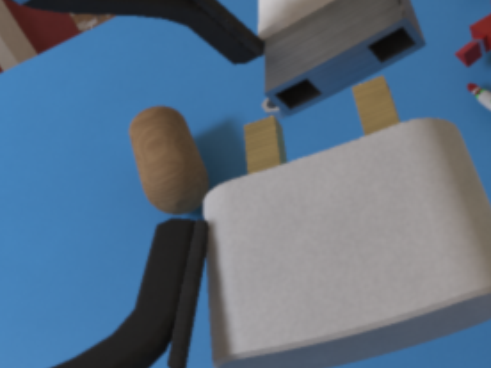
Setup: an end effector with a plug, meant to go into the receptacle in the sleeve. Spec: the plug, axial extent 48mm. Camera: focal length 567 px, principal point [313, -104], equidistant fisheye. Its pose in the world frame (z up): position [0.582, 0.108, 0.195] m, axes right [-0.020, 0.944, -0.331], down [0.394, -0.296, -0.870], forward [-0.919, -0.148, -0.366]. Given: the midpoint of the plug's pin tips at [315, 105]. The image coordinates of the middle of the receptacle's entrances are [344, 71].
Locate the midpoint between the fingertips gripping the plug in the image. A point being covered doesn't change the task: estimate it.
[350, 230]

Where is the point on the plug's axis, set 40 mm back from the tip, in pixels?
[357, 301]

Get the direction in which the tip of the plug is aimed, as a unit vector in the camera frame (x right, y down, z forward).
[-0.15, -0.48, 0.86]

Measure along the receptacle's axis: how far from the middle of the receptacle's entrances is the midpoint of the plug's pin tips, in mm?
7.8 mm

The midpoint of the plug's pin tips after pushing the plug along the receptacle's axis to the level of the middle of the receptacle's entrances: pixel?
[313, 78]

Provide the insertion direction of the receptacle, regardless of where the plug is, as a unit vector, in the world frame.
[-1.00, -0.07, 0.06]

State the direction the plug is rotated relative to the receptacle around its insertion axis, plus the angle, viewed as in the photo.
clockwise, 12°

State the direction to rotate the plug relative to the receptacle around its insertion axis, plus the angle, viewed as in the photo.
counterclockwise, 12°

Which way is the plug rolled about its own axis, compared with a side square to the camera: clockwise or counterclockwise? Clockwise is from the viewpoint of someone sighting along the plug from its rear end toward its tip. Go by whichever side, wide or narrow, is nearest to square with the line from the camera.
Counterclockwise

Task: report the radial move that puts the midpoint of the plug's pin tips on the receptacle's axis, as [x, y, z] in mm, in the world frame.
[-0.5, 6.3, -0.6]

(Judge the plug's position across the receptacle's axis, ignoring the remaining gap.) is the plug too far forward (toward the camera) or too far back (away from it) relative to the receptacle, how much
too far back, 0.9 mm

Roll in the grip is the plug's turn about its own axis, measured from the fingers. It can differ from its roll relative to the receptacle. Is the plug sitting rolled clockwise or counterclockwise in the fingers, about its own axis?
Counterclockwise

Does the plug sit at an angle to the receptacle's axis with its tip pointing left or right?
Left

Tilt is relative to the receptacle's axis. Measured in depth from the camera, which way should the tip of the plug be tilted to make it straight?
Away from the camera

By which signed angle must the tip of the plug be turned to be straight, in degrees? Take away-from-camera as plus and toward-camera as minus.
+4°

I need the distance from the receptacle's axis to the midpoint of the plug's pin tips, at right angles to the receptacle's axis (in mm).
6.4 mm
